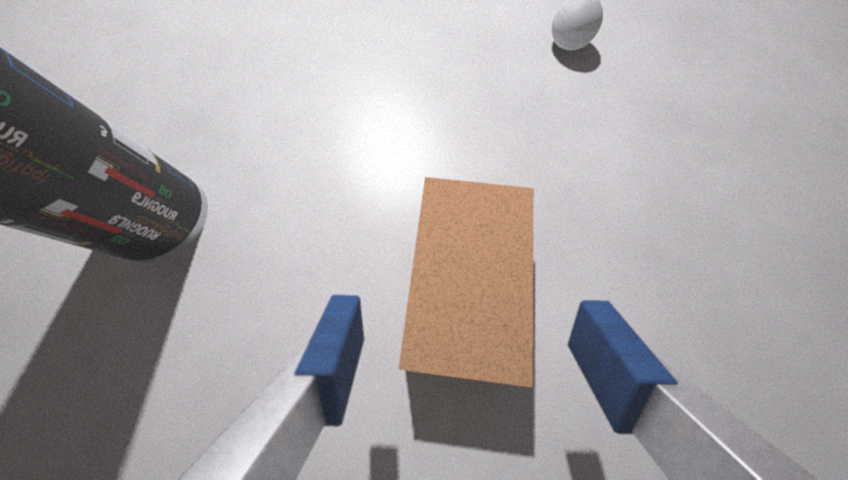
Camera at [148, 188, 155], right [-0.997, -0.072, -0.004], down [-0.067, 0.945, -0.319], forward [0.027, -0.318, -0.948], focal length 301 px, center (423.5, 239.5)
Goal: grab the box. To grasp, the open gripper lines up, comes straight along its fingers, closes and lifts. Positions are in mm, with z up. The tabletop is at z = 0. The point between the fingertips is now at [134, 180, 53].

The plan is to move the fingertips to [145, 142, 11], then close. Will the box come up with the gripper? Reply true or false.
false

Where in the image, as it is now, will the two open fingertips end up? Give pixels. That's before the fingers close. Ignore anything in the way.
[367, 243] and [505, 246]

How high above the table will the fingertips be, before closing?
11 mm
